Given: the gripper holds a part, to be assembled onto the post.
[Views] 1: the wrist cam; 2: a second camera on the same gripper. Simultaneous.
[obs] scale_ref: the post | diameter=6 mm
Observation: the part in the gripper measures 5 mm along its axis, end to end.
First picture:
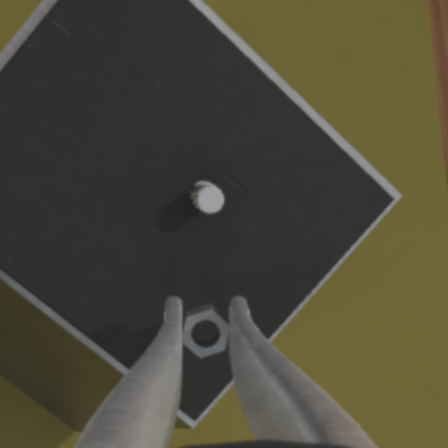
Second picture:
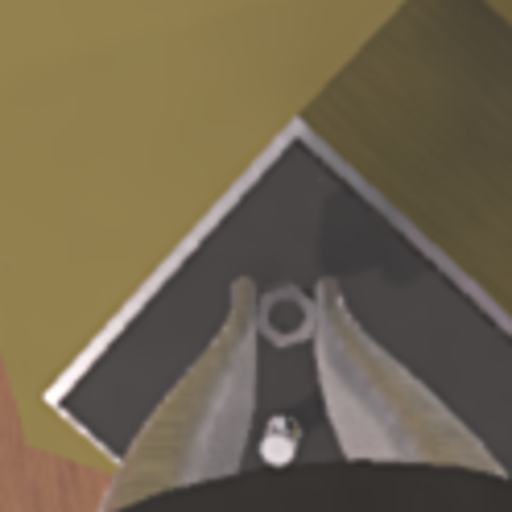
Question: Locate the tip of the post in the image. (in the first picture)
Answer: [210, 200]
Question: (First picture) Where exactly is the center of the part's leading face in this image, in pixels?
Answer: [204, 327]
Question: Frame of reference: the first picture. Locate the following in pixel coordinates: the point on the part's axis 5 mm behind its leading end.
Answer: [205, 333]
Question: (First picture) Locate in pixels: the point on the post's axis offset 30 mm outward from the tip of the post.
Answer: [241, 223]
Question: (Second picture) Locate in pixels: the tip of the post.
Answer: [277, 449]
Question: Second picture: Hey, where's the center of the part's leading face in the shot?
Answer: [285, 308]
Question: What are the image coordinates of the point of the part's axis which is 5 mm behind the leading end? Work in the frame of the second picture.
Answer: [286, 316]
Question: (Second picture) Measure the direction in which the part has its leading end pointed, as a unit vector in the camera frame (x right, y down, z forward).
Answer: [0.00, -0.28, 0.96]
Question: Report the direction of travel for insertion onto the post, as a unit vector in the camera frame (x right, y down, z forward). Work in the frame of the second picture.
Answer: [0.15, -0.28, 0.95]
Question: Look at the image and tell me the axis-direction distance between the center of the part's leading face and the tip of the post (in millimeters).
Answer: 2.5 mm
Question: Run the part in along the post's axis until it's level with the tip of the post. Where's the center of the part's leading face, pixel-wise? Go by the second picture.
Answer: [287, 304]
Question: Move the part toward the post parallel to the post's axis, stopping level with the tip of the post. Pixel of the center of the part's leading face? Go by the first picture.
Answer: [203, 324]
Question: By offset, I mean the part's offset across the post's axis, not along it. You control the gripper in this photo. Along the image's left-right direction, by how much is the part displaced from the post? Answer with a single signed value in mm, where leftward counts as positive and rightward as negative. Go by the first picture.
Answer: +1.5 mm
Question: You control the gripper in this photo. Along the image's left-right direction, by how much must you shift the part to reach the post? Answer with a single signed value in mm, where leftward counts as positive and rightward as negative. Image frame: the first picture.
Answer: -1.5 mm
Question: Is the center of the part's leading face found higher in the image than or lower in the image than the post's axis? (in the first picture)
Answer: lower
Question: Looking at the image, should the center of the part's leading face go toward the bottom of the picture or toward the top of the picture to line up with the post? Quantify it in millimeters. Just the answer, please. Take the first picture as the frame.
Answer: up, 27.3 mm
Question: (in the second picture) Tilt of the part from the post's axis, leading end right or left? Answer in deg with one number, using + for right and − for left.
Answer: -8
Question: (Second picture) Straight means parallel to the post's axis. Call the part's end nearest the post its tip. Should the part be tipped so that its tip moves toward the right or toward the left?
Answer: Its tip should move toward the right.
